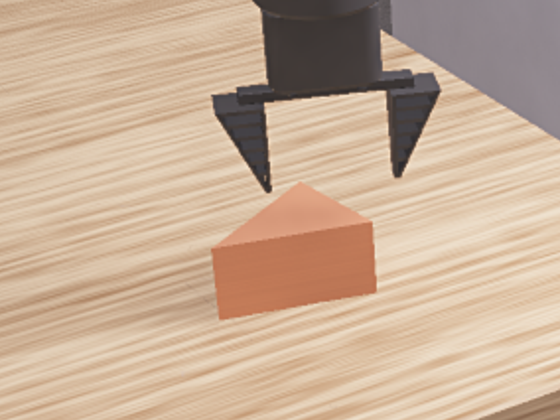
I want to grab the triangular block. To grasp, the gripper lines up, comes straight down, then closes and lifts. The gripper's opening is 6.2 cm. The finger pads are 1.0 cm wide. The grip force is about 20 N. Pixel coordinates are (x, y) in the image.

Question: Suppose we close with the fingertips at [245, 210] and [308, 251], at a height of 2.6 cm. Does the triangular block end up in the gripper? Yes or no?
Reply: No
